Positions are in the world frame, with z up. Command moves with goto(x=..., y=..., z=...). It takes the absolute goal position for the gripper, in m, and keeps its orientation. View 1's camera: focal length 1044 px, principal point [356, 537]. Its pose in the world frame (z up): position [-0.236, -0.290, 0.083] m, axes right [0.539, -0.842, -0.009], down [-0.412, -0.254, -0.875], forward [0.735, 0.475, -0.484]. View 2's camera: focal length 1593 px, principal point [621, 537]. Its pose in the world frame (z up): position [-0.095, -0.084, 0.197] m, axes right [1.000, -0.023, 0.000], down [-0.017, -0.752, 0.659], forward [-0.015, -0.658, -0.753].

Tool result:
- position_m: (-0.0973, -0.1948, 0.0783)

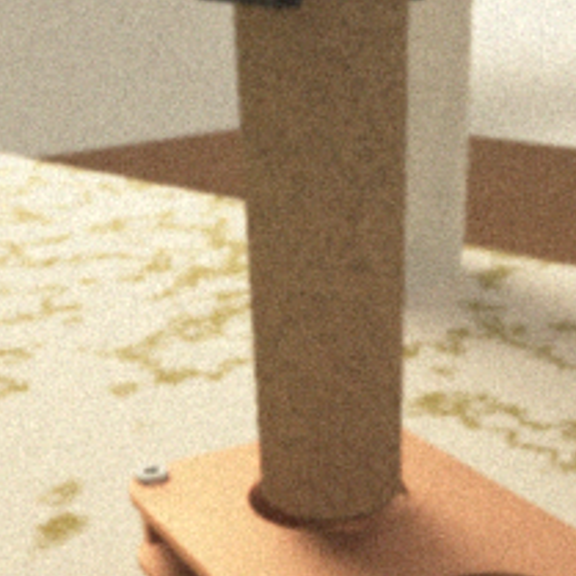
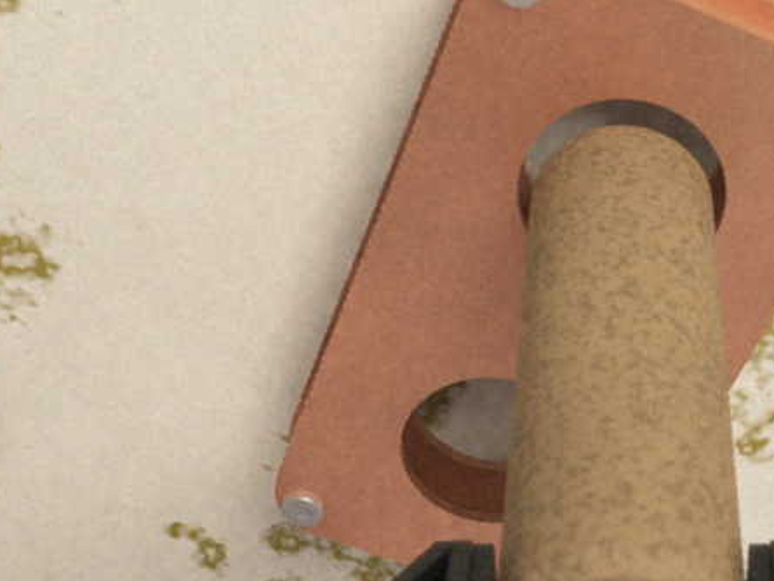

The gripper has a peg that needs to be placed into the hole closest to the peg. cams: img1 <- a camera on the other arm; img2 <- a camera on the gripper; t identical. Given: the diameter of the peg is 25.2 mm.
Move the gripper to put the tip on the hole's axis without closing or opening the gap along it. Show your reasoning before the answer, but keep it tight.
Now at (-0.0973, -0.1948, 0.0783)
Move by (0.0000, 0.0007, 0.0000)
x: -0.0973 + 0.0000 = -0.0973
y: -0.1948 + 0.0007 = -0.1941
z: 0.0783 + 0.0000 = 0.0783
Answer: goto(x=-0.0973, y=-0.1941, z=0.0783)
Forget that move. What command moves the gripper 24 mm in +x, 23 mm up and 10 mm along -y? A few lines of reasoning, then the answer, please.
Now at (-0.0973, -0.1948, 0.0783)
Move by (0.0240, -0.0100, 0.0230)
x: -0.0973 + 0.0240 = -0.0733
y: -0.1948 - 0.0100 = -0.2048
z: 0.0783 + 0.0230 = 0.1013
Answer: goto(x=-0.0733, y=-0.2048, z=0.1013)
